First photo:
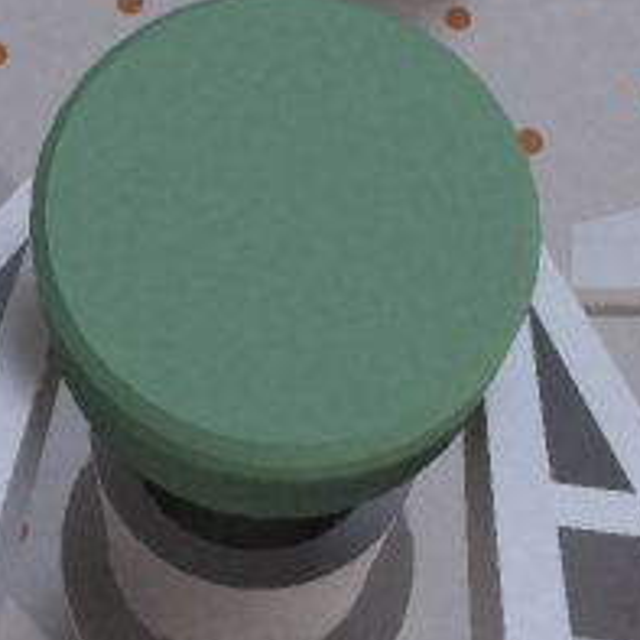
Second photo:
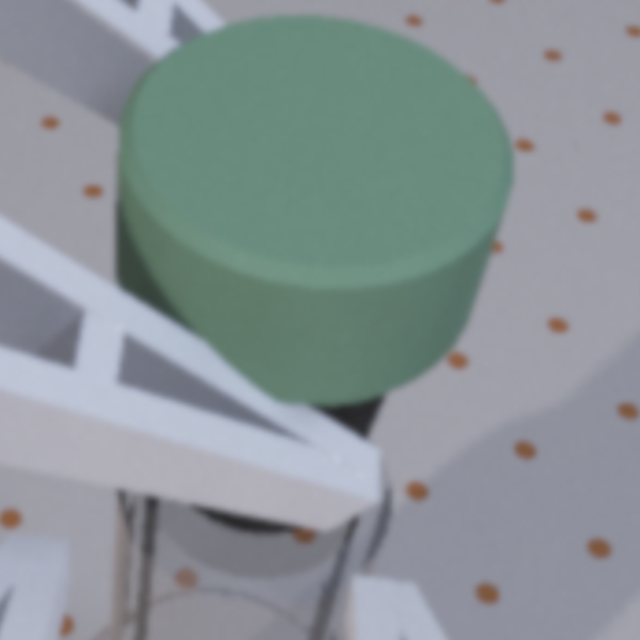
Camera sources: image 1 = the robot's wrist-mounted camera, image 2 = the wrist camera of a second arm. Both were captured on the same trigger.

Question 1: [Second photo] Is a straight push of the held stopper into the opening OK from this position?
Yes. It's lined up and straight, so push it straight in.
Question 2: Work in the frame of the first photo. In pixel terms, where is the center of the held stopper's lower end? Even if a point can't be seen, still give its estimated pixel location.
(257, 401)
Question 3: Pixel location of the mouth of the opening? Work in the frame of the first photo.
(255, 417)
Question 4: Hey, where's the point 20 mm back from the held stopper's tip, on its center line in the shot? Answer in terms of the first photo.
(268, 321)
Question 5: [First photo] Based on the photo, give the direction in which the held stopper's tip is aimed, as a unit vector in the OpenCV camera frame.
[0.01, 0.46, 0.89]
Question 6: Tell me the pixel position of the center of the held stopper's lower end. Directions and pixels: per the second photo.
(259, 458)
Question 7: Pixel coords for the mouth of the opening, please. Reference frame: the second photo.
(254, 486)
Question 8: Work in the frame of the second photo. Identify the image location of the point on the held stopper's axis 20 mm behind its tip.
(283, 320)
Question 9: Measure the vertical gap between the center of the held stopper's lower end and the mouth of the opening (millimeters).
4.7
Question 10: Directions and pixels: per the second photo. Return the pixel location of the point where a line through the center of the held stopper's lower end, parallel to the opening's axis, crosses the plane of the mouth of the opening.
(254, 486)
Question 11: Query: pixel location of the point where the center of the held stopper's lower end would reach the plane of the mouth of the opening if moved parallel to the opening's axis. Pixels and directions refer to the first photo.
(255, 417)
